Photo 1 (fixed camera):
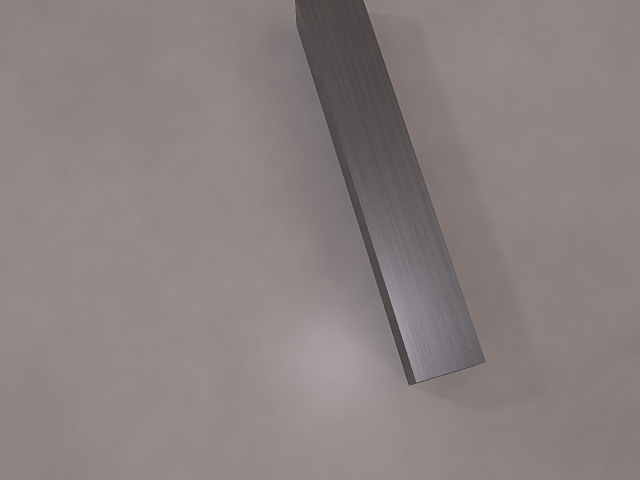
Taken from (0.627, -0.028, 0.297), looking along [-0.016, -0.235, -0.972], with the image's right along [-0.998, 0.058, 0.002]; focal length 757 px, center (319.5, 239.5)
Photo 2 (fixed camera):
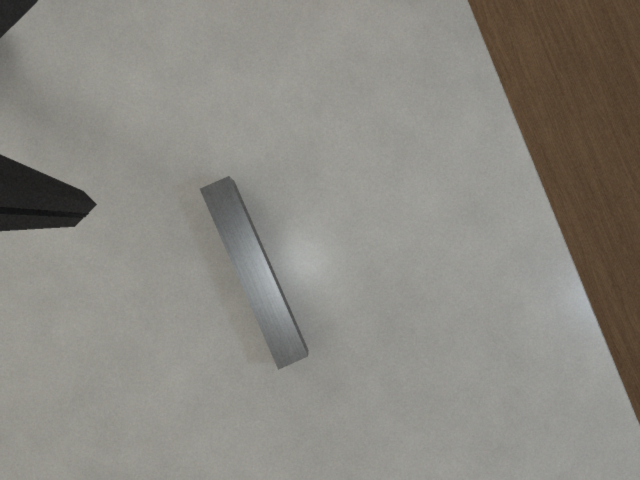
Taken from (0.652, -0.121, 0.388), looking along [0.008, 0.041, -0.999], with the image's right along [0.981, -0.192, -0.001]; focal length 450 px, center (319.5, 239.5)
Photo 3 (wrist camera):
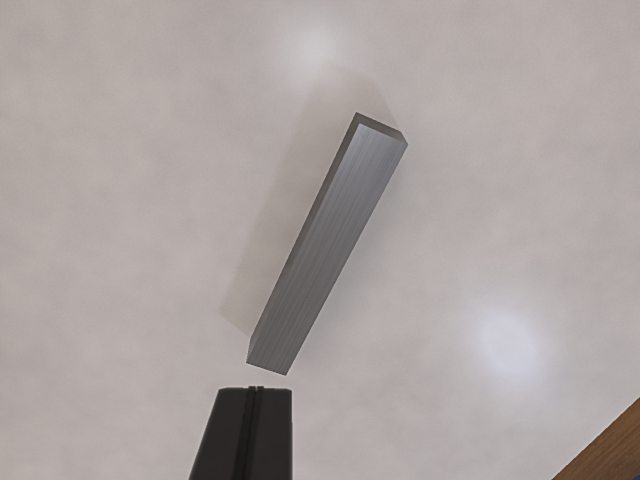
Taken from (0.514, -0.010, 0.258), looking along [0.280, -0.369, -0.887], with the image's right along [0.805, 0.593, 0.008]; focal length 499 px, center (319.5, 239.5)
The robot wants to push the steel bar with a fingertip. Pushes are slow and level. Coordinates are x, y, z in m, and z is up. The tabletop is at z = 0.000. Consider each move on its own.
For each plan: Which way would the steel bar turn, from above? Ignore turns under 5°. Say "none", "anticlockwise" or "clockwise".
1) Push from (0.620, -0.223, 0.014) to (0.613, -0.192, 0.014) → none
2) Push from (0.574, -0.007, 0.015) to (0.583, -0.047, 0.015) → none
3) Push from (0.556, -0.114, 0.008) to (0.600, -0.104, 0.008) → clockwise
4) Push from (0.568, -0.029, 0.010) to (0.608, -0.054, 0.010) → clockwise
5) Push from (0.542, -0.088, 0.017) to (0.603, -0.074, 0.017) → clockwise
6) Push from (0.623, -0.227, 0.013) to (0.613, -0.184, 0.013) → none
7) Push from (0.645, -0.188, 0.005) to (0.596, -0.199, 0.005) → clockwise
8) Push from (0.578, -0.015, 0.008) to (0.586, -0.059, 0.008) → none
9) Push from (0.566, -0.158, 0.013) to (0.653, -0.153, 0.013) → anticlockwise
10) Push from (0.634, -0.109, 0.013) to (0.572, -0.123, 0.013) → anticlockwise
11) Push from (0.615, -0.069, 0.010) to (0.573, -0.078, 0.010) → anticlockwise
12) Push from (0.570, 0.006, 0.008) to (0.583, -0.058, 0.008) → none
